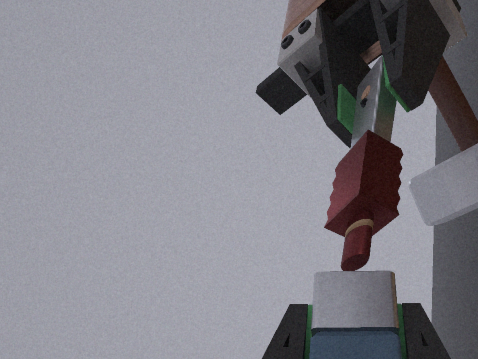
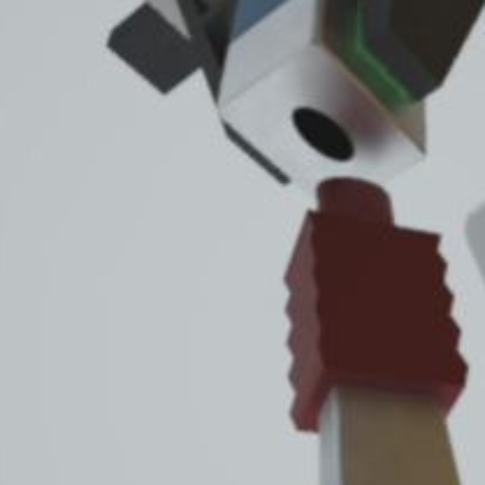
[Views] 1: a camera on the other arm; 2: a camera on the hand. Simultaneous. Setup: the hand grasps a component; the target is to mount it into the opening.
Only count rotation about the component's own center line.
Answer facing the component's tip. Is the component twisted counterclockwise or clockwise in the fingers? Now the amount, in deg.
Counterclockwise, 19°

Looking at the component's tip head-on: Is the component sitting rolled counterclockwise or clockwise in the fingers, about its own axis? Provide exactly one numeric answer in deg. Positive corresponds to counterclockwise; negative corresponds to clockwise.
19

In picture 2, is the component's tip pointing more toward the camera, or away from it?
Away

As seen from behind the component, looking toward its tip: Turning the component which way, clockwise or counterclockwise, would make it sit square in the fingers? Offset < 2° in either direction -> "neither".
Counterclockwise

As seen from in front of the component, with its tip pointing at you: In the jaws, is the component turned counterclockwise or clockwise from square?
Counterclockwise
